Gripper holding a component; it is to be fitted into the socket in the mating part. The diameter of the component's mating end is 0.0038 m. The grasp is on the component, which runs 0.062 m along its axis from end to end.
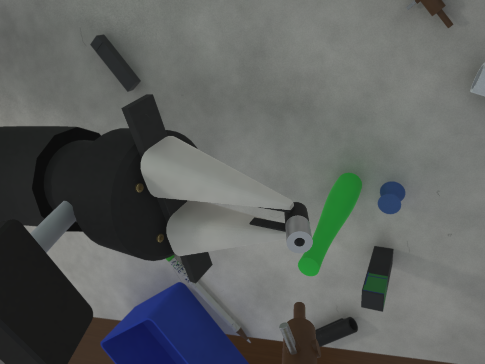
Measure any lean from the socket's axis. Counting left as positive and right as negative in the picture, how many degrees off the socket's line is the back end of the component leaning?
3.2°
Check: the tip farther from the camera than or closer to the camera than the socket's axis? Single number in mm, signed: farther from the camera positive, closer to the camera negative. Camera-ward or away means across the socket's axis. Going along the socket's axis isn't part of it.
-0.5
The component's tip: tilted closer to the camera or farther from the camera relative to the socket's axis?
Farther
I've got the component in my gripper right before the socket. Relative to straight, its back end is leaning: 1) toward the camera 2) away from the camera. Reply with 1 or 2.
1
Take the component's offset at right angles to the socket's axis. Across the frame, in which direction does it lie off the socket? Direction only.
left
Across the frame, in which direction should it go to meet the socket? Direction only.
right
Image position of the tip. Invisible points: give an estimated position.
(299, 306)
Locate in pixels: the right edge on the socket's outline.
(304, 242)
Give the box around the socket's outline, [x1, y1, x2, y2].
[294, 238, 304, 246]
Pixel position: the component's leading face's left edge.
(293, 306)
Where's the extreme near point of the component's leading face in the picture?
(298, 301)
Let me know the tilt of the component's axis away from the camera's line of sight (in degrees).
35.0 degrees
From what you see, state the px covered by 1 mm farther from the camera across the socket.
2.0
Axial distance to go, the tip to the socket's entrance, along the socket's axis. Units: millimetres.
39.2 mm
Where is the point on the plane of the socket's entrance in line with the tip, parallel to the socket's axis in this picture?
(293, 242)
